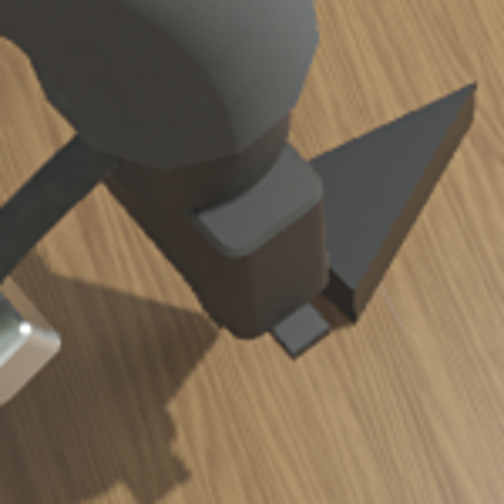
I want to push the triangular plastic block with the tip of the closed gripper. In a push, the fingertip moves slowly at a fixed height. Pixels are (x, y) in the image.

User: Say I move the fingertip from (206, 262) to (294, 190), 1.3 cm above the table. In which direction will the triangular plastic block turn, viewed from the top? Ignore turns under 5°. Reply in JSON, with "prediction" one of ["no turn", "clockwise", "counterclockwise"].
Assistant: {"prediction": "clockwise"}
